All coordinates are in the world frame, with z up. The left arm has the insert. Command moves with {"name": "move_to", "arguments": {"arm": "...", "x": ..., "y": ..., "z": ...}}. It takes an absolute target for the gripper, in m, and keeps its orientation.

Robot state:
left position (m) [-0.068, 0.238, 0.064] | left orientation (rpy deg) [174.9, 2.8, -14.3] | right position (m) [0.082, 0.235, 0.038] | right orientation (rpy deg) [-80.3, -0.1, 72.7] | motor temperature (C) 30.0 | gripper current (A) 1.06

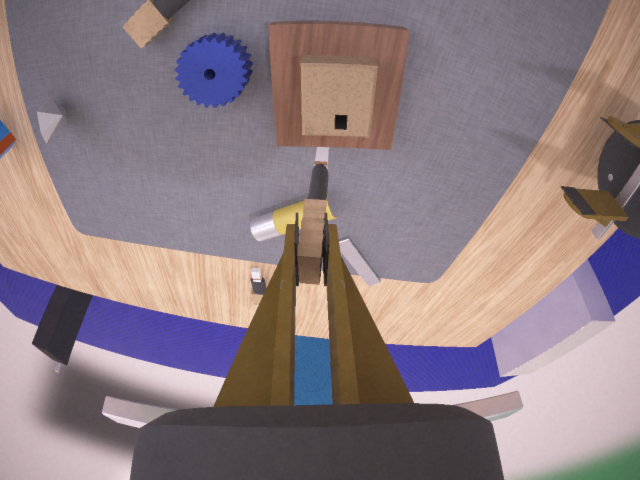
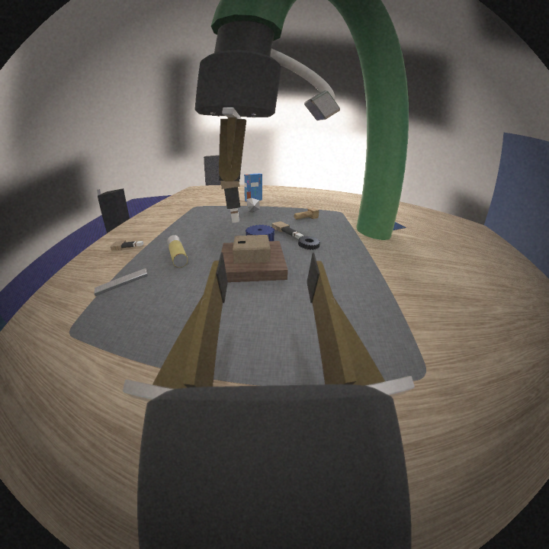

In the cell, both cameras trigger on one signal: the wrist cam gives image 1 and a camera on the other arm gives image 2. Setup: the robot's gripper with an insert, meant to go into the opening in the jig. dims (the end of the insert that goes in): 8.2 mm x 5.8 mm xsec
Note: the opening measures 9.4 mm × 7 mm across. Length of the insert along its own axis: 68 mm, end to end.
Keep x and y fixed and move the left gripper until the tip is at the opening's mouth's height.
{"name": "move_to", "arguments": {"arm": "left", "x": -0.068, "y": 0.238, "z": 0.041}}
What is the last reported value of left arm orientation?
[174.9, 2.8, -14.3]
